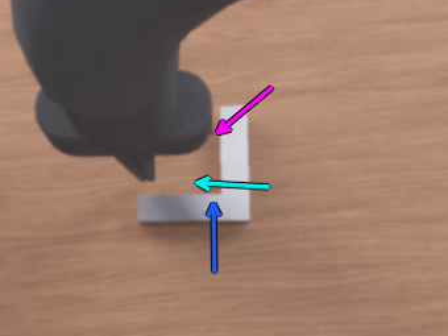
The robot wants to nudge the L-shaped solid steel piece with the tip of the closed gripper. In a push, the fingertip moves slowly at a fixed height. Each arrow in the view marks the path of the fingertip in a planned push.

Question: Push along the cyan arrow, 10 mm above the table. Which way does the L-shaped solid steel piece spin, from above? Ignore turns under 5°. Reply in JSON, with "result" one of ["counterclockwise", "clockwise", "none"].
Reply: {"result": "none"}
